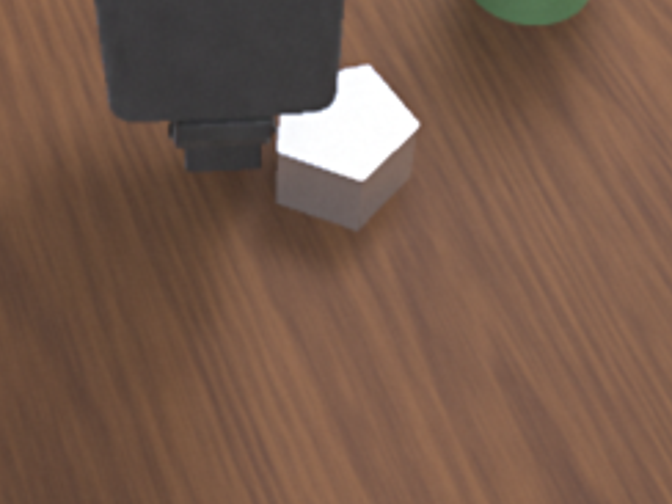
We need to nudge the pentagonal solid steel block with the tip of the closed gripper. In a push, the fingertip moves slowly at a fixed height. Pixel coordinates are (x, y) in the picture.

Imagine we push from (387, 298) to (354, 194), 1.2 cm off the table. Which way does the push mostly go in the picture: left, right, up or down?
up

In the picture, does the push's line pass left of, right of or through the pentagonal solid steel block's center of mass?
Through it

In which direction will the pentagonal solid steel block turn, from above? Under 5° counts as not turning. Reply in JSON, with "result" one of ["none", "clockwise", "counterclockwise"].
{"result": "none"}
